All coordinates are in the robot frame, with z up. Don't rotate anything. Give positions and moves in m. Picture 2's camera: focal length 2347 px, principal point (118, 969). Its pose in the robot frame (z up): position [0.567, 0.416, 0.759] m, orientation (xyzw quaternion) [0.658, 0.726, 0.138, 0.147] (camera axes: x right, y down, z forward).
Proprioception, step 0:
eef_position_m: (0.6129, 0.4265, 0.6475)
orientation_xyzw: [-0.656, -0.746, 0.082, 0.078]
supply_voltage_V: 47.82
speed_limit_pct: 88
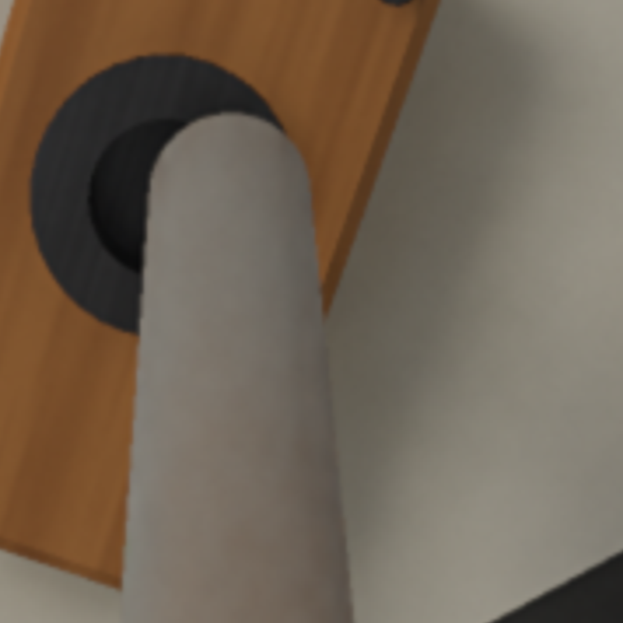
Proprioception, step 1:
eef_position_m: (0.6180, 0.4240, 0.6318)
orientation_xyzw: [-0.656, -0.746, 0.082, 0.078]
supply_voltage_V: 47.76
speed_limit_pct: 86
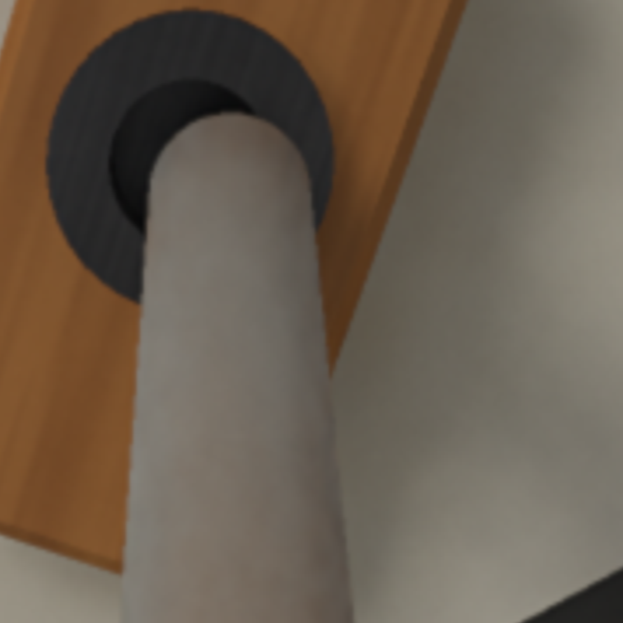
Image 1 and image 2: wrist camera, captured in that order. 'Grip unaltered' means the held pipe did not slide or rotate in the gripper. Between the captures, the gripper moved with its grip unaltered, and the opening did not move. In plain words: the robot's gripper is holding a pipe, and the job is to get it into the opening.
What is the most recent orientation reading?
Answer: [-0.656, -0.746, 0.082, 0.078]
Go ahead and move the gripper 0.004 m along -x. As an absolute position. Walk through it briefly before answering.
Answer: Now at (0.6180, 0.4240, 0.6318)
Move by (-0.0040, 0.0000, 0.0000)
x: 0.6180 - 0.0040 = 0.6140
y: 0.4240 + 0.0000 = 0.4240
z: 0.6318 + 0.0000 = 0.6318
=> (0.6140, 0.4240, 0.6318)
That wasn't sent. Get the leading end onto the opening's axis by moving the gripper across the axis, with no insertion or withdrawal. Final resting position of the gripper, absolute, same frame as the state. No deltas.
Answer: (0.6162, 0.4197, 0.6318)
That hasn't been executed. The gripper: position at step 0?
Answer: (0.6129, 0.4265, 0.6475)
